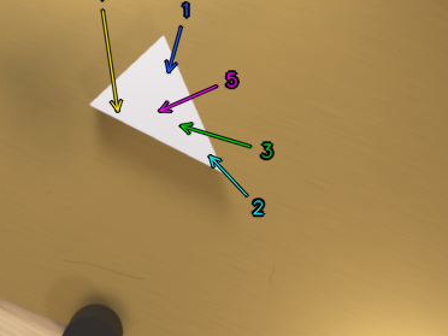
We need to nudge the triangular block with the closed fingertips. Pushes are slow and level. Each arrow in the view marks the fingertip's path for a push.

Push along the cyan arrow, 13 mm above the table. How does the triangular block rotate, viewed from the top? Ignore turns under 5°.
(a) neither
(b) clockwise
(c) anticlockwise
a
